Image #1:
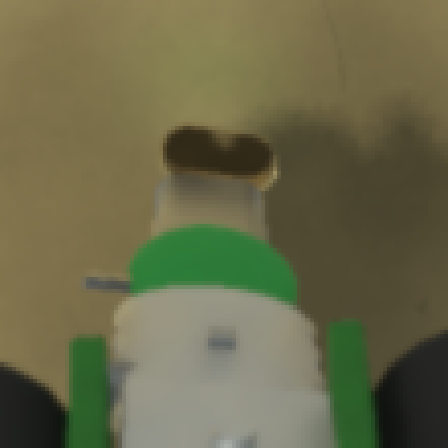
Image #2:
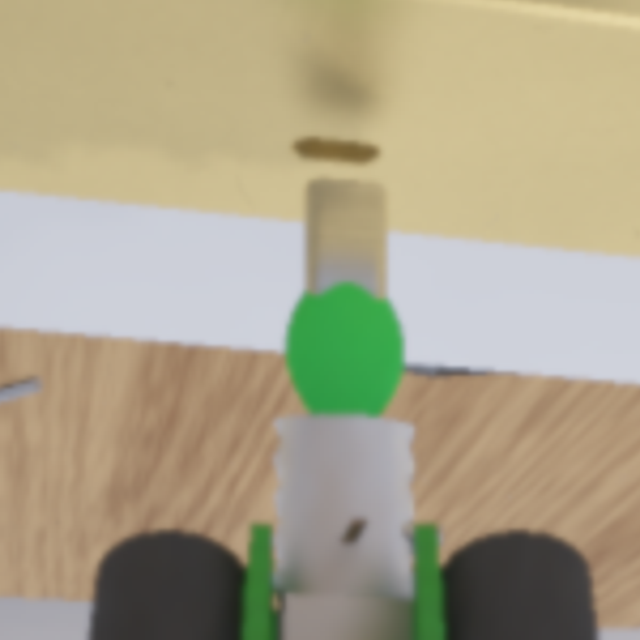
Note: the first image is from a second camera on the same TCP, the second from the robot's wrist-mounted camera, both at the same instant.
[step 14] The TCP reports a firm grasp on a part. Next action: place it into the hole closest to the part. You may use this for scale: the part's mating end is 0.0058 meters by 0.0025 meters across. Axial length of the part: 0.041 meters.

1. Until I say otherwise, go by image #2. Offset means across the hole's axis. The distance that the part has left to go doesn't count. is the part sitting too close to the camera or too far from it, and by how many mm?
too close to the camera, 1.0 mm
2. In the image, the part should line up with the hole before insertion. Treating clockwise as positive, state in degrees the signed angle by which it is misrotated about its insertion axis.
-4°
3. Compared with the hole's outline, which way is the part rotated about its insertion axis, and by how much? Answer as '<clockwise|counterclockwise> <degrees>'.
counterclockwise 4
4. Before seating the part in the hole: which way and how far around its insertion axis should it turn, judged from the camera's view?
clockwise 4°
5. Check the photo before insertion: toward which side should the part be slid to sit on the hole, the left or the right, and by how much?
The left, 0.7 mm
